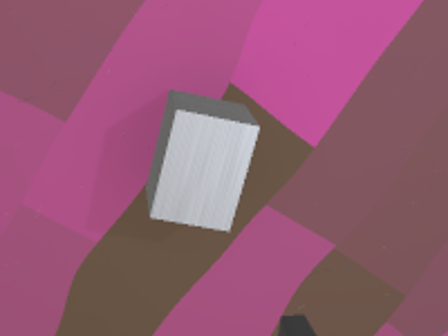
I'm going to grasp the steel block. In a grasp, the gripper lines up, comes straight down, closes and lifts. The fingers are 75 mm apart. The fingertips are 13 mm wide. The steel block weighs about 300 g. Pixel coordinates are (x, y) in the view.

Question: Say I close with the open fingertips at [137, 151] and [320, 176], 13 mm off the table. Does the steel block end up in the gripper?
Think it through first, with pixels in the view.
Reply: Way in: clear.
The fingers overlap it by 16 mm from their tips.
Width at the pads: 31 mm
Once gripped, the pads press on it head-on.
Weight: about 300 g
Center of mass: [199, 159], 1 mm horizontally from the middle of where it's gripped
The pads can hold that.
Answer: Yes
